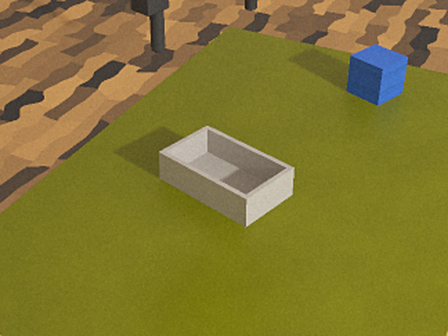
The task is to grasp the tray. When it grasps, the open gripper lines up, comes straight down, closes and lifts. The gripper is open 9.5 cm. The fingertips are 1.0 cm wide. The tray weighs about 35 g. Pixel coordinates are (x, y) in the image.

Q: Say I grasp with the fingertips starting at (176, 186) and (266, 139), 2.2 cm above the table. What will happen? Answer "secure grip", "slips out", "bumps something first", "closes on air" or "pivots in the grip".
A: slips out
